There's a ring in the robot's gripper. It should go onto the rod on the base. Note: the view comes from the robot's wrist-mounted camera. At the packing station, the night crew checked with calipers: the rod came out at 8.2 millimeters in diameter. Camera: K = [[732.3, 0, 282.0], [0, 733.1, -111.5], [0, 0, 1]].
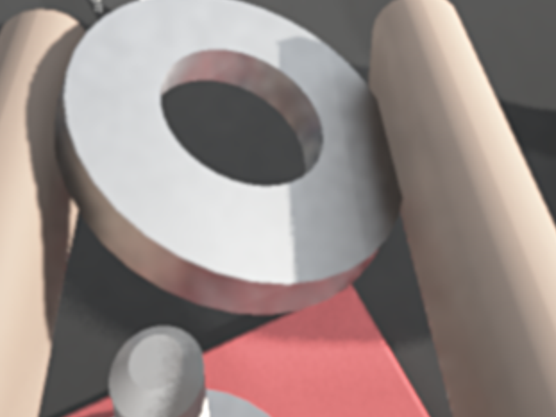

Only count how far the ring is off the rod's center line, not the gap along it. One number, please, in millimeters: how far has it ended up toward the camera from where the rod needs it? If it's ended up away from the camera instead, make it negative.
-11 mm
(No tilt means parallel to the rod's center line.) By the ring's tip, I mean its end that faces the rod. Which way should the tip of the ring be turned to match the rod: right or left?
Right
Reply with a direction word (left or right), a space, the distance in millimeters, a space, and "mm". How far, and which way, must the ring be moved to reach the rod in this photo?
left 8 mm
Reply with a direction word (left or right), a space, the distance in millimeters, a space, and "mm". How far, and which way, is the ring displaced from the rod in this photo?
right 8 mm
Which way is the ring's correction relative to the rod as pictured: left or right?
Left
